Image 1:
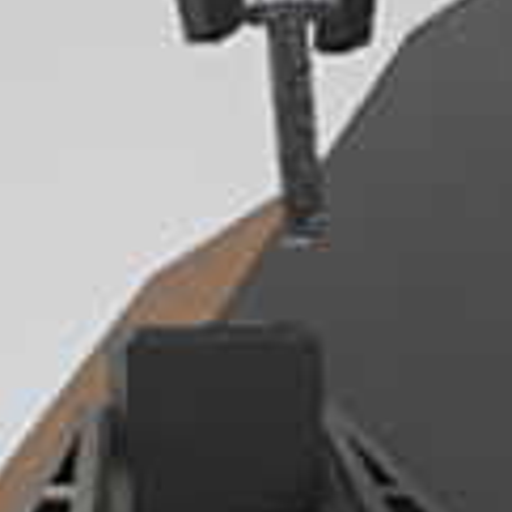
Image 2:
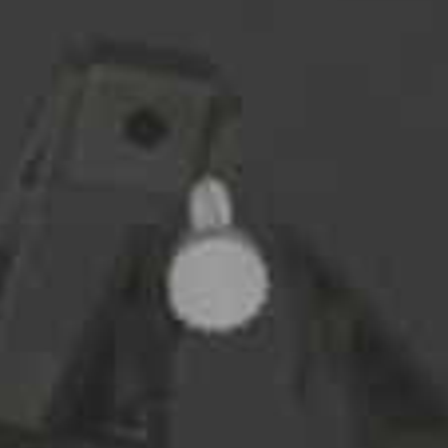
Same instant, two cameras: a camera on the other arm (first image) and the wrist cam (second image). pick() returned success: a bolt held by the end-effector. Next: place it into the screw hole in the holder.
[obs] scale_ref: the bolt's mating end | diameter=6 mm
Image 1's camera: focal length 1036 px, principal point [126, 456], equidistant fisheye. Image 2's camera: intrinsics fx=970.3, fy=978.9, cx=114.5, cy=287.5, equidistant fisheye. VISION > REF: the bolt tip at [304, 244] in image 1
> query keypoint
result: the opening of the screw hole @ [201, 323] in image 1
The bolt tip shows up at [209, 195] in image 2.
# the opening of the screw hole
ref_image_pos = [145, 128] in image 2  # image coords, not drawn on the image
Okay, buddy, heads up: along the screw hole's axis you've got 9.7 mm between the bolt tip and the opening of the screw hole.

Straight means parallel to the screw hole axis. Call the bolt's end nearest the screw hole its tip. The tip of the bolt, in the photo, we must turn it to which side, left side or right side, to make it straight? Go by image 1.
left
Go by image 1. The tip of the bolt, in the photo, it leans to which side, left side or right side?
right
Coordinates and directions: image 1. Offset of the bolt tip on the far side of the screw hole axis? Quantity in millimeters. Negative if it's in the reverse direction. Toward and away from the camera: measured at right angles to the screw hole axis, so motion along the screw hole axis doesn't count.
-4
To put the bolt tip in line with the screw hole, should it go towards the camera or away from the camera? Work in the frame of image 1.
Away
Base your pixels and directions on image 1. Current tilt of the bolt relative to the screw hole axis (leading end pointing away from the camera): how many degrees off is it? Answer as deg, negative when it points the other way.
1
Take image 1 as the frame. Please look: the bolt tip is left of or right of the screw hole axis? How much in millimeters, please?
Right, 14 mm
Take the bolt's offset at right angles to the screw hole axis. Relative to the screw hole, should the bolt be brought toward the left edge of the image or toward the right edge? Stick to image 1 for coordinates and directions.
It should be brought toward the left edge.
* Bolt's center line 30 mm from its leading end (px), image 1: [285, 13]
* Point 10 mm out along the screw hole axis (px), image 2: [146, 146]
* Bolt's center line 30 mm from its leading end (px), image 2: [216, 271]
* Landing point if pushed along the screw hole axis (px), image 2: [205, 176]
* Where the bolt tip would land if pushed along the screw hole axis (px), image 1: [306, 321]
